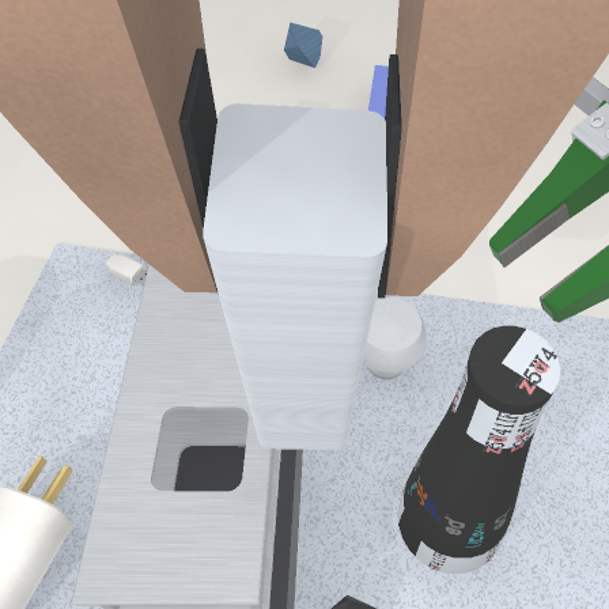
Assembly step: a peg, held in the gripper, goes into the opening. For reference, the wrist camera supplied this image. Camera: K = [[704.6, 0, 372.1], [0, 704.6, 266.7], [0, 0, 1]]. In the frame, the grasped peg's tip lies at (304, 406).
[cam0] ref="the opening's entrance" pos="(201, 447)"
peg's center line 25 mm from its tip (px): (303, 380)
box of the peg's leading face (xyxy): [257, 364, 348, 450]
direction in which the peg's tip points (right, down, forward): [-0.08, 0.45, 0.89]
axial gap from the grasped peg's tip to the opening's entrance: 28.7 mm
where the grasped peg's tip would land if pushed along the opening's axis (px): (307, 444)
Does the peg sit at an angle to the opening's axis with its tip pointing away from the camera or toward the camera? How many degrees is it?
10 deg away
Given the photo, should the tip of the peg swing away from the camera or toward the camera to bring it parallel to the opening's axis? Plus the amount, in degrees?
10 deg toward
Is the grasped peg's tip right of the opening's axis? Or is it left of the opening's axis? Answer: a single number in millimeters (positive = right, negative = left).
+33.2
